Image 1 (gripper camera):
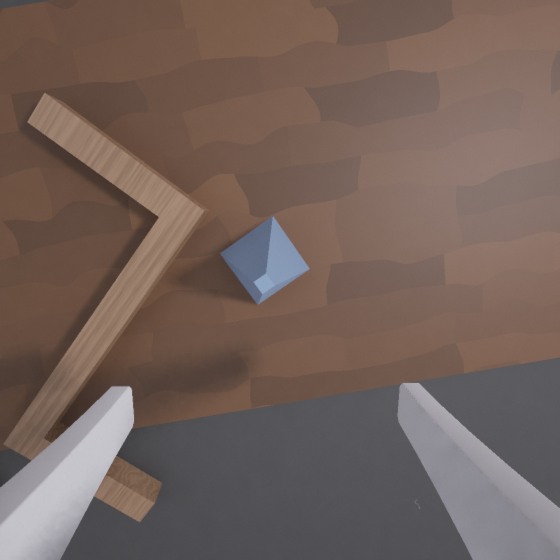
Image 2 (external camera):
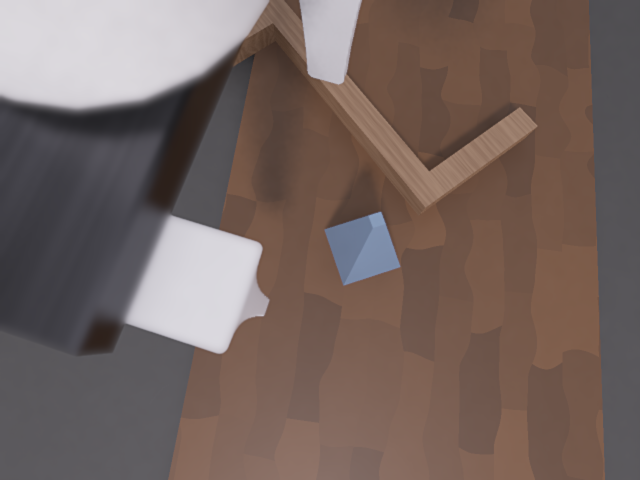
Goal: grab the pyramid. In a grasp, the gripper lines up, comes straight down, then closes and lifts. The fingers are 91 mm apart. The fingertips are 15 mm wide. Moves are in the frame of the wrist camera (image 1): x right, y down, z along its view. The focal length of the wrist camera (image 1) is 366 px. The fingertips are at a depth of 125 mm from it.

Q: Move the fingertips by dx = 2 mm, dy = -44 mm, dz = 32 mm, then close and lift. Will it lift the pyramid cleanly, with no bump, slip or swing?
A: Yes.

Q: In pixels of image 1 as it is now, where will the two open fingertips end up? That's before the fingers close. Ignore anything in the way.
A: [167, 275] and [378, 275]

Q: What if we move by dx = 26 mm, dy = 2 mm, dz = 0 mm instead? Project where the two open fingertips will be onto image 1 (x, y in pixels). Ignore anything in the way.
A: [210, 409] and [474, 406]

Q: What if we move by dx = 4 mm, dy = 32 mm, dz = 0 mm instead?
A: [144, 498] and [409, 492]
